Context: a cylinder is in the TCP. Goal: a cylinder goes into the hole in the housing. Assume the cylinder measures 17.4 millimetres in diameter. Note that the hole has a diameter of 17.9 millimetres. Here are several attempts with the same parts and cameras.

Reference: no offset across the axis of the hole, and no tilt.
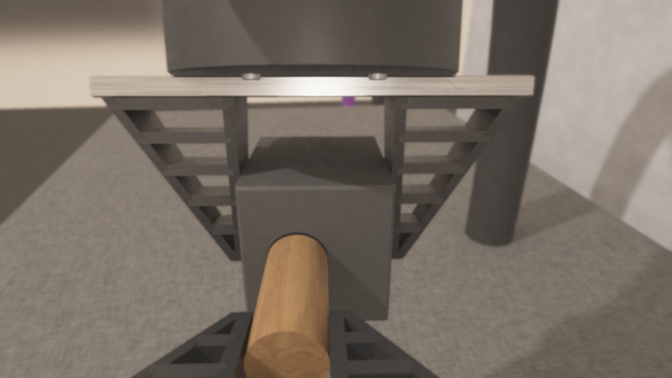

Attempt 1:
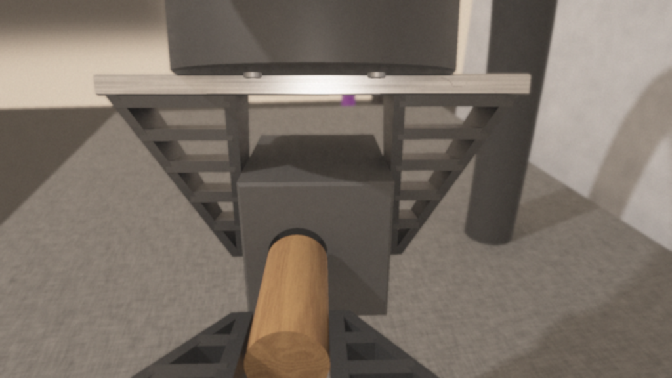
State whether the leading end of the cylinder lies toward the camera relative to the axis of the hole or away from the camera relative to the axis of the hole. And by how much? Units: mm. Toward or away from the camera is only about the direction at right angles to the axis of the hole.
0 mm
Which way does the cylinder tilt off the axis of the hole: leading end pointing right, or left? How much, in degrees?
0°
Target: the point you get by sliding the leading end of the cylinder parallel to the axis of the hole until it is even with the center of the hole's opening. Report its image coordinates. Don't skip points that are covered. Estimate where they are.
[298, 255]

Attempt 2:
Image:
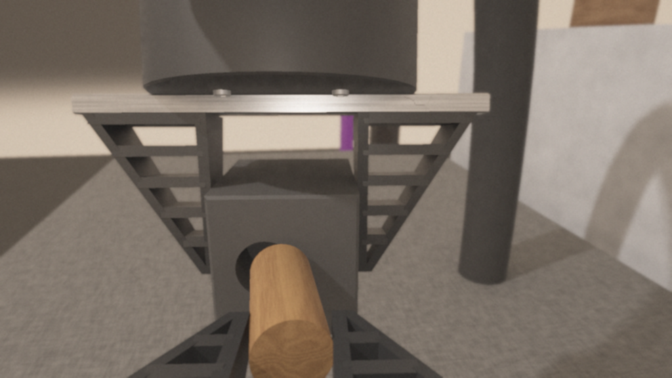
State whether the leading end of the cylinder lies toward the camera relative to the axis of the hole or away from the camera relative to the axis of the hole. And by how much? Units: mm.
toward, 2 mm
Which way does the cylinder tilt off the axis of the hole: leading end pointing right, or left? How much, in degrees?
left, 8°
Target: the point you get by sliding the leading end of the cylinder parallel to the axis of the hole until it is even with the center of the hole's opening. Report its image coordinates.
[281, 267]

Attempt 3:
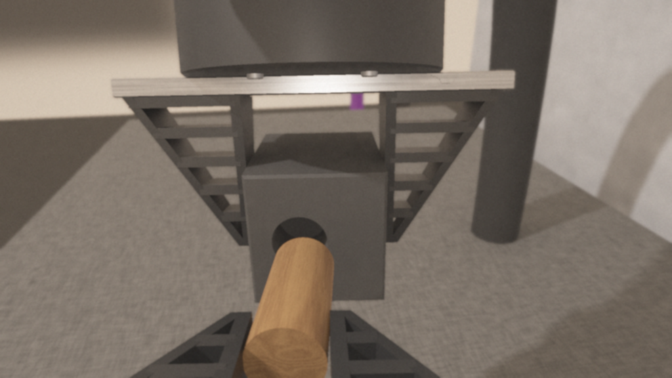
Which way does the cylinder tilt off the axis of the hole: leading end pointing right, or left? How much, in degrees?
right, 3°
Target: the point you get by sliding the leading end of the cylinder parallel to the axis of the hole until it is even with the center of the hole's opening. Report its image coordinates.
[306, 242]

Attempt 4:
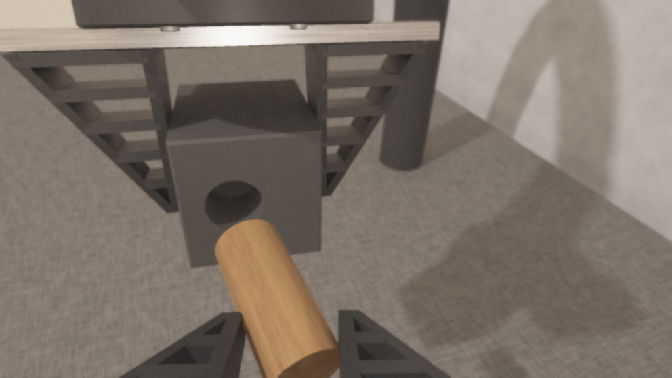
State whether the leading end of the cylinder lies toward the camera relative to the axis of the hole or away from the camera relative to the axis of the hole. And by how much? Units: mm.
0 mm
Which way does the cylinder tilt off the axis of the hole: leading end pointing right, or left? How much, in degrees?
left, 14°
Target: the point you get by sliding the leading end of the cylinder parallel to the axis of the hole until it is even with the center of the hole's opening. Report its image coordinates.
[242, 203]

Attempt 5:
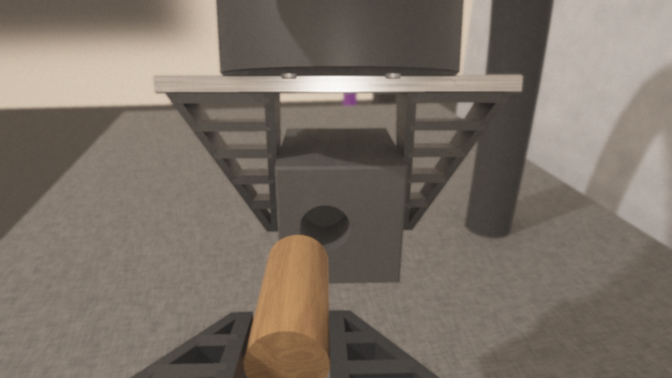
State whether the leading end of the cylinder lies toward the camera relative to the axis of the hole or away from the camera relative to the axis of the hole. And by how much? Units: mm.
toward, 2 mm
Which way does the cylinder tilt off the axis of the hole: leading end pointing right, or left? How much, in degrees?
right, 1°
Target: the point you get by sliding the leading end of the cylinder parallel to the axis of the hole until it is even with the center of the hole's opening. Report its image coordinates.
[302, 221]

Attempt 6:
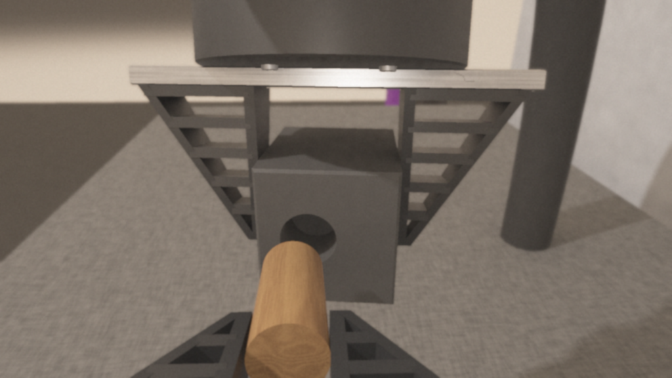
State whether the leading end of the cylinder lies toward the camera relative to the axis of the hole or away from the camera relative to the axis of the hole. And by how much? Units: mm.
away, 4 mm
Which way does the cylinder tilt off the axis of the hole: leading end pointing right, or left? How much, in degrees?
left, 7°
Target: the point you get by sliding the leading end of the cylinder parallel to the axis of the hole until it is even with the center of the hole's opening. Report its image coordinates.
[298, 249]

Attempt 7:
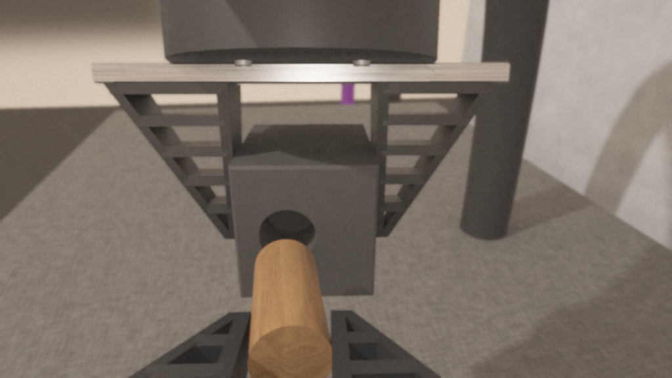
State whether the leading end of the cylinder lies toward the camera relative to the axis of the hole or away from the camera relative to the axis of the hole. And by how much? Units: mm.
away, 4 mm
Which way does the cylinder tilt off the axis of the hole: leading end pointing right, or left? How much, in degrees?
left, 6°
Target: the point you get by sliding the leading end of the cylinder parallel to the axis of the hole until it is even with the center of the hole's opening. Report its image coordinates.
[287, 247]
